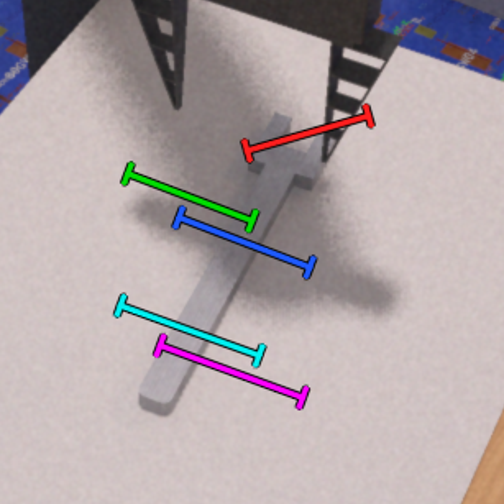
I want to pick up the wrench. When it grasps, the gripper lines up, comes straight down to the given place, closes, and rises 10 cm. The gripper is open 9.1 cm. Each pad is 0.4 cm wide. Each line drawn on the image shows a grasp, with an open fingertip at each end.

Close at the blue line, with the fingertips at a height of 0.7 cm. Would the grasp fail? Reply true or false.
false
